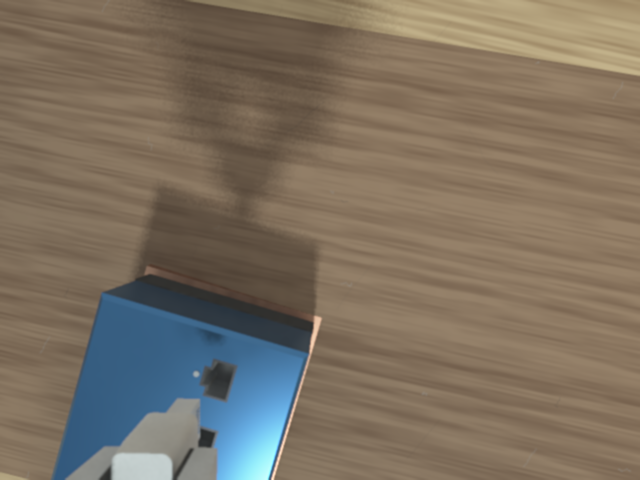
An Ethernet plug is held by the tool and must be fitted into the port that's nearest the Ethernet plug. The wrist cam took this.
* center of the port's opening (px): (220, 380)
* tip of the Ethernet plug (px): (188, 417)
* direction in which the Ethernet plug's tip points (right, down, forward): [0.01, -0.06, 1.00]
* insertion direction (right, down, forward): [0.01, -0.06, 1.00]
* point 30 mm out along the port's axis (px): (196, 418)
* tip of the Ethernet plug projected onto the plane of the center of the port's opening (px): (211, 383)

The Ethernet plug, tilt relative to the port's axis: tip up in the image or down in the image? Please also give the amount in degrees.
0°

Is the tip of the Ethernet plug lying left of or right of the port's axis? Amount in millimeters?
left, 3.0 mm

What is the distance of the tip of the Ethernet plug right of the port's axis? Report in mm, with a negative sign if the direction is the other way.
-3.0

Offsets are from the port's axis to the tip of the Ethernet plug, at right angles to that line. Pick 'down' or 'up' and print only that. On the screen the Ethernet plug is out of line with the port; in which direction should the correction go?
up

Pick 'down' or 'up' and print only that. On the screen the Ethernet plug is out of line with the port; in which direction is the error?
down

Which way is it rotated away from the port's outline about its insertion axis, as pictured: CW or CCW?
CCW
